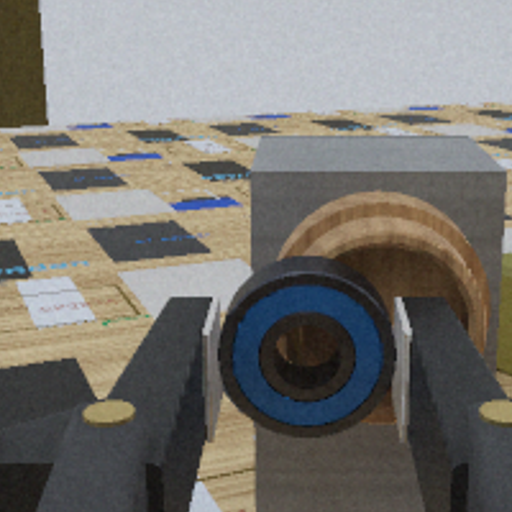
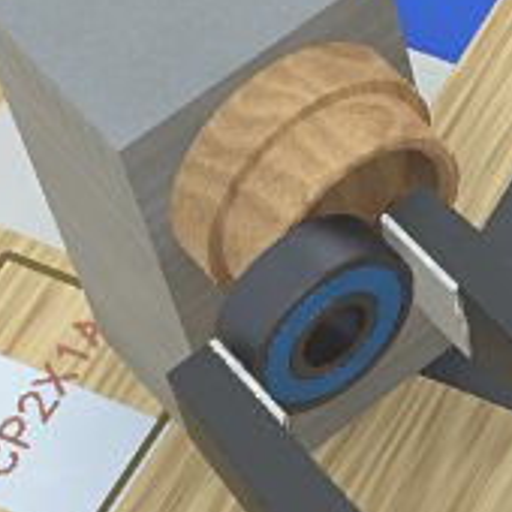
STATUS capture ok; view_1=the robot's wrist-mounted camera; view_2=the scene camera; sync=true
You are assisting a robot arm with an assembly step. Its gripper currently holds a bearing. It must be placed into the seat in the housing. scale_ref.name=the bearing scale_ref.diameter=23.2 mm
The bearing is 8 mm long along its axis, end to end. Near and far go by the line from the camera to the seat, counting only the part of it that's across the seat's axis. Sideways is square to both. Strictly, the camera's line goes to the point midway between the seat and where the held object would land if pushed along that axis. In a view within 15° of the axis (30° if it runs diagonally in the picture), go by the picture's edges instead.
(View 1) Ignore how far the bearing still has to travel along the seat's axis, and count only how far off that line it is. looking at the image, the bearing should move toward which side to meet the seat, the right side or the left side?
the right side
